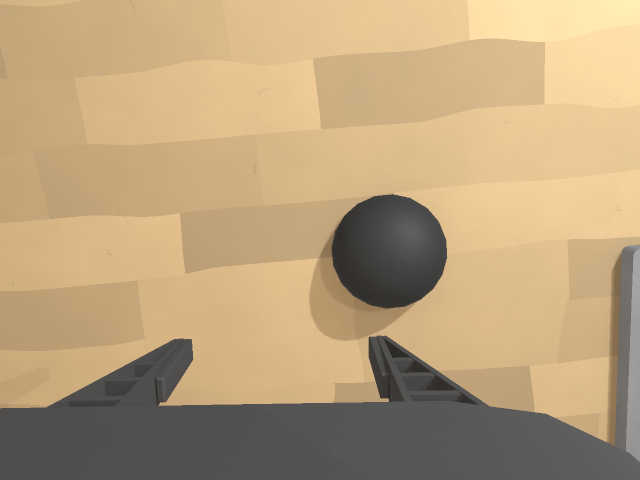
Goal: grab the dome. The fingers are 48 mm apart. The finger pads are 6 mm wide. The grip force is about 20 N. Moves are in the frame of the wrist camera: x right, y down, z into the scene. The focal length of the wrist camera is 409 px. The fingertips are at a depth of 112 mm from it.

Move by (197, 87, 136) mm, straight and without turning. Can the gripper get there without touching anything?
Yes.

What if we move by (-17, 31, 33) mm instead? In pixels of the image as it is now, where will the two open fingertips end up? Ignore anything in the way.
(172, 412) and (308, 409)

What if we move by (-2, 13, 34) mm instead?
(216, 359) and (350, 357)

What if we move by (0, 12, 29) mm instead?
(219, 361) and (358, 359)

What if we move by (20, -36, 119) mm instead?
(293, 229) and (378, 228)
